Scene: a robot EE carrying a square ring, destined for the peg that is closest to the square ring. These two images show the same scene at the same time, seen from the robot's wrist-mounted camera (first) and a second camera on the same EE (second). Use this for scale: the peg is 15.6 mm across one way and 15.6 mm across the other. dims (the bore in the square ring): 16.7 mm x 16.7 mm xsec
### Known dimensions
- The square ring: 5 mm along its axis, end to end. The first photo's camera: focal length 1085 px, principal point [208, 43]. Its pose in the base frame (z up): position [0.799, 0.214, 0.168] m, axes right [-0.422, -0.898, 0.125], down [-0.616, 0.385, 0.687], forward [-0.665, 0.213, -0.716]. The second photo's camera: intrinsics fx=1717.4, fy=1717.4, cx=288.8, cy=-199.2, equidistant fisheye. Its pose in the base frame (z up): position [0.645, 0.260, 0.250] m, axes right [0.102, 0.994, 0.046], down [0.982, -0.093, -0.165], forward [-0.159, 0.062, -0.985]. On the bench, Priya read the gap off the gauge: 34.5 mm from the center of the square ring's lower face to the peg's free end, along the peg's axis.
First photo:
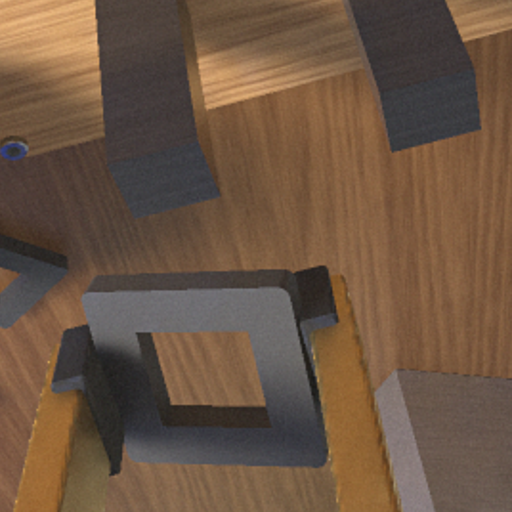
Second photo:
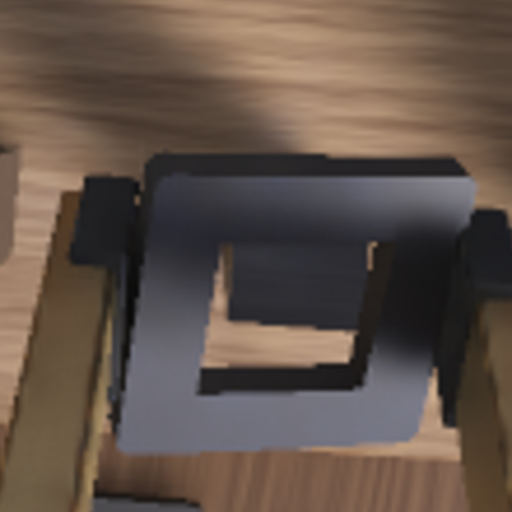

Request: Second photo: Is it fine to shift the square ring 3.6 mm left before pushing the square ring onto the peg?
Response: No. That move goes the wrong way. Swing the square ring's tail end 14° left and 26° up in the image, pivoting on its leading end. Move the square ring 3.6 mm right. Then guide it straight on.
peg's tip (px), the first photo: [165, 181]
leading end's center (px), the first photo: [212, 359]
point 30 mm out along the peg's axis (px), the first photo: [184, 338]
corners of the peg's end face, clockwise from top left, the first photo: [107, 165], [198, 141], [220, 196], [134, 219]
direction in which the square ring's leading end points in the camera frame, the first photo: [0.26, -0.39, 0.88]
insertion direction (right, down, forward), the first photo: [-0.12, -0.69, 0.72]
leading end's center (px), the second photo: [281, 294]
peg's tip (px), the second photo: [300, 261]
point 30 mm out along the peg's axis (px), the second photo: [316, 292]
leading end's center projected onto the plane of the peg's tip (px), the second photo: [269, 258]
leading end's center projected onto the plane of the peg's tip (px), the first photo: [186, 176]
